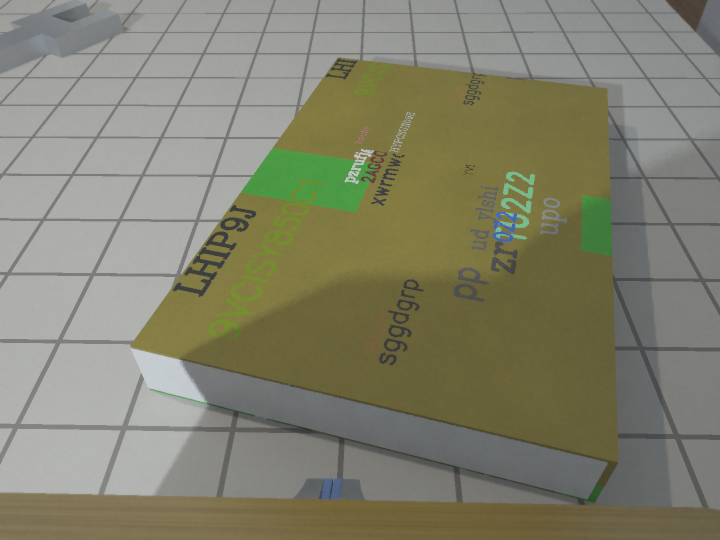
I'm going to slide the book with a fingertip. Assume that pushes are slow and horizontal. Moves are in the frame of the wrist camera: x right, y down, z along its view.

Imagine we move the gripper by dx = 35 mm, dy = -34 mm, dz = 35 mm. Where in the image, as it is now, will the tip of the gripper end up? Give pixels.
(452, 340)

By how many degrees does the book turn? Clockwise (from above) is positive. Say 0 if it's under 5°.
-10

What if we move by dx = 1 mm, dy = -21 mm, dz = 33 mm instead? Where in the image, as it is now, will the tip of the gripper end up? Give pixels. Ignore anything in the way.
(341, 382)
